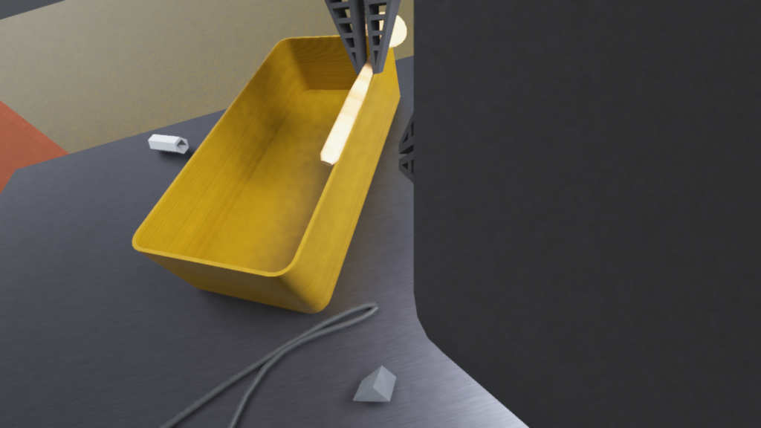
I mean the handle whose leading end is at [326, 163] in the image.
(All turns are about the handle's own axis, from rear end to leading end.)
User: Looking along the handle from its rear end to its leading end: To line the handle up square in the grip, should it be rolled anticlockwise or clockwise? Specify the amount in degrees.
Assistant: 25° clockwise
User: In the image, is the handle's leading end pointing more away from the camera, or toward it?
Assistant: Toward
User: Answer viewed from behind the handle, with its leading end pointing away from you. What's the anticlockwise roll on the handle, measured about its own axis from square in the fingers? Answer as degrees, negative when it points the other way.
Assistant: 25
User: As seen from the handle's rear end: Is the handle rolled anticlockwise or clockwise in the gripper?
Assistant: Anticlockwise
